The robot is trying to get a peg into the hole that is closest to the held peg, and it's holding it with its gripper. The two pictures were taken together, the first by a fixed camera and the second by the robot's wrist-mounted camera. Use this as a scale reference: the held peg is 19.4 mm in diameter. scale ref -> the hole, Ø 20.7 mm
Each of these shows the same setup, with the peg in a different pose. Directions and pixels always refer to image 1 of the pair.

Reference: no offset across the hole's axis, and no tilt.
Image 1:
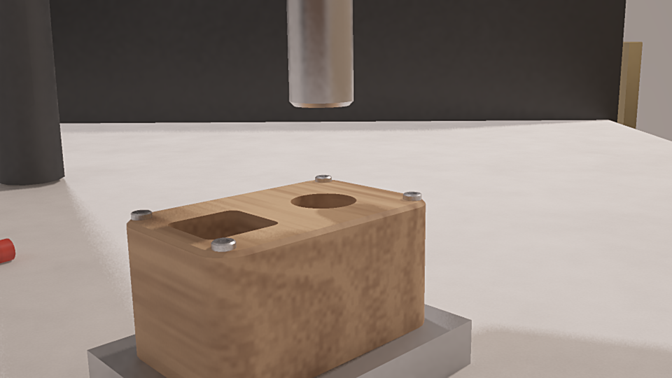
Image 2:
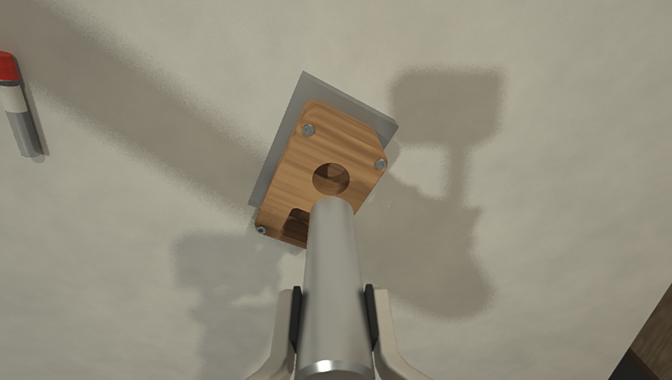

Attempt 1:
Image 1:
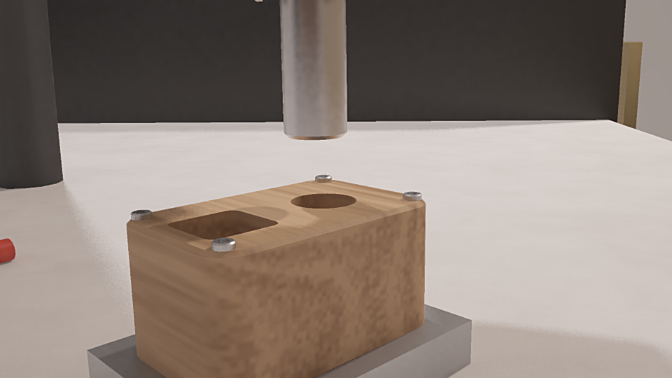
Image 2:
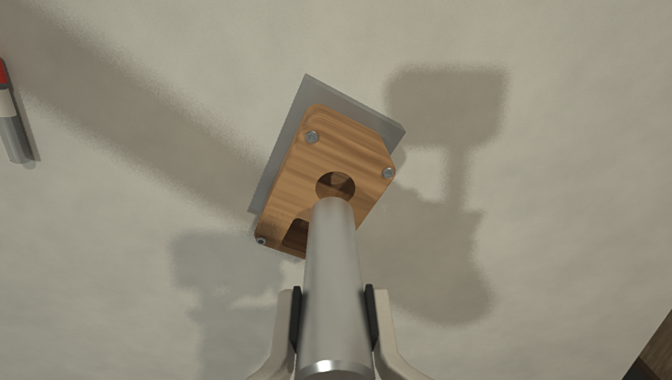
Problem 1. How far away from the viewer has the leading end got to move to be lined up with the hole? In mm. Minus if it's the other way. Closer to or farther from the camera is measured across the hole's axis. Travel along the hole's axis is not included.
-0.7
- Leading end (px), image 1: (315, 136)
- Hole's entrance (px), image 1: (323, 200)
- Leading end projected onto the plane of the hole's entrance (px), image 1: (317, 200)
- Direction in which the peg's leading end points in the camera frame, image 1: [0.01, 0.98, 0.21]
